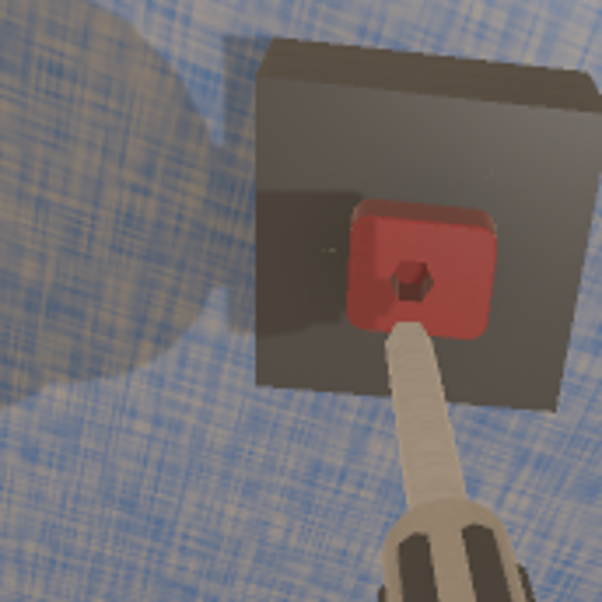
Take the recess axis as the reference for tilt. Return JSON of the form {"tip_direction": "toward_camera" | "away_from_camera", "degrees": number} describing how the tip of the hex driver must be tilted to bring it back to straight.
{"tip_direction": "toward_camera", "degrees": 2}

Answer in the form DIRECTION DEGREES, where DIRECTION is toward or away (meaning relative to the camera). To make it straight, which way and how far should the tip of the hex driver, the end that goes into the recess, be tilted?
toward 2

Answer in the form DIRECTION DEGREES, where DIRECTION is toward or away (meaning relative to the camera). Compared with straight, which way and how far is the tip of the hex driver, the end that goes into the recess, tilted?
away 2

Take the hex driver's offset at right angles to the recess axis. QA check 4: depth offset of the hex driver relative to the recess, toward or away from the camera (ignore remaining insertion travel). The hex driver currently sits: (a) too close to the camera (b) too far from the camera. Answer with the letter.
b

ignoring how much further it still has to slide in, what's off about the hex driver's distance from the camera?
it's too far

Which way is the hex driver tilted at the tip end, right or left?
Left

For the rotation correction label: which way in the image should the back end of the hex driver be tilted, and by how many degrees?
Left, 4°

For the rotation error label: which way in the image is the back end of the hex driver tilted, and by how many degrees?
Right, 4°
